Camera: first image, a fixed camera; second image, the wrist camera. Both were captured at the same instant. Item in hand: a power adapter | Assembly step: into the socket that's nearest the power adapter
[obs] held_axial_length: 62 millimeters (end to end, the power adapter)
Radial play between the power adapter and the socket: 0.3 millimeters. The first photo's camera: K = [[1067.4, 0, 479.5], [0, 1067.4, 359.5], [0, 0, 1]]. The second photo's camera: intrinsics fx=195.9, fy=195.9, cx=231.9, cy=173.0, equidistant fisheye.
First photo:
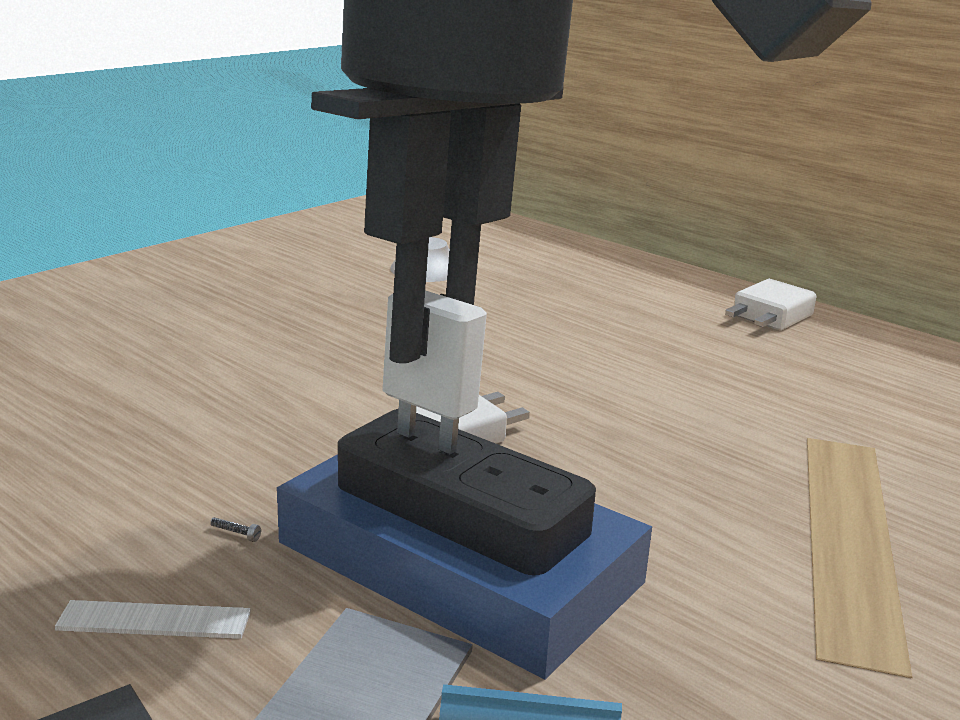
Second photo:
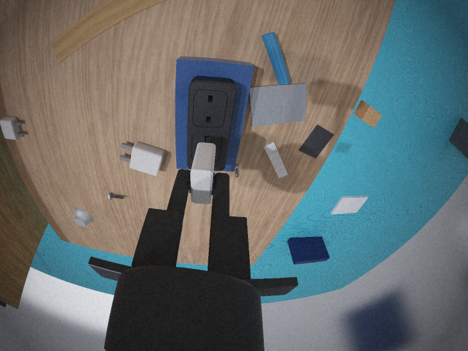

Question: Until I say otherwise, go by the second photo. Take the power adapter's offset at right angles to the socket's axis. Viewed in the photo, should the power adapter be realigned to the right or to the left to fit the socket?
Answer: Left
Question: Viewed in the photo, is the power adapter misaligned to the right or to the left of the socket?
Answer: Right
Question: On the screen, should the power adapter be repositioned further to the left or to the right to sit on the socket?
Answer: It should be repositioned further to the left.
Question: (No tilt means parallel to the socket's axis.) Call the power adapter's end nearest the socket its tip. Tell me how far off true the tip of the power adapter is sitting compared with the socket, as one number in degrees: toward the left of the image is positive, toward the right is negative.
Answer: -4°
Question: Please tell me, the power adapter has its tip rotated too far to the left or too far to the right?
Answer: Too far to the right.
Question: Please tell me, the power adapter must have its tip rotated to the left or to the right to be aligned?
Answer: To the left.
